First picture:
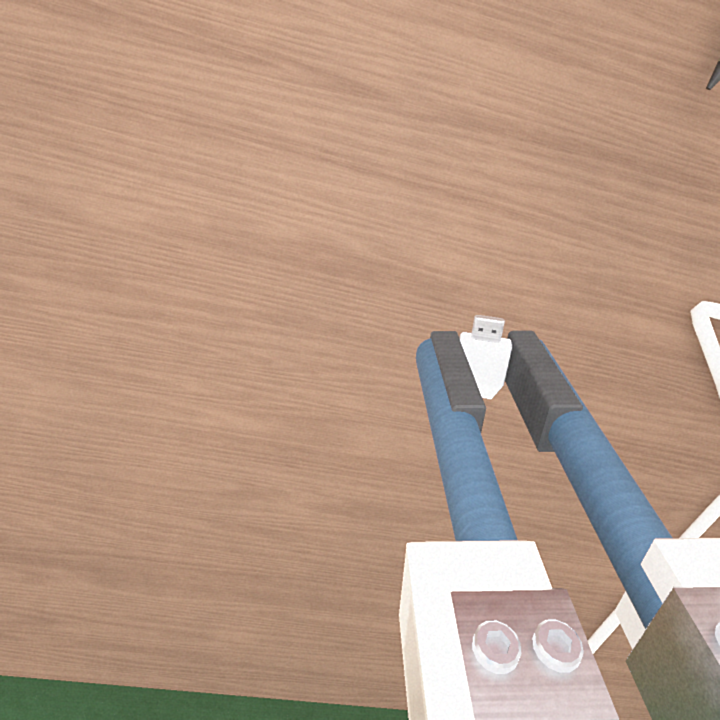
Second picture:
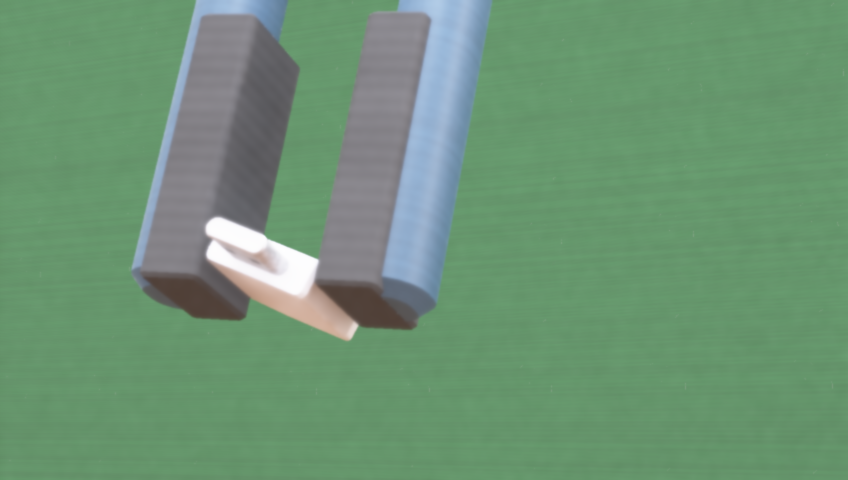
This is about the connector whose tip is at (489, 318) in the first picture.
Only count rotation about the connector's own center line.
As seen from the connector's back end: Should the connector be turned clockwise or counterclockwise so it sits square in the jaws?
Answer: Clockwise

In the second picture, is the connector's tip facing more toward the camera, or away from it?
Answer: Toward
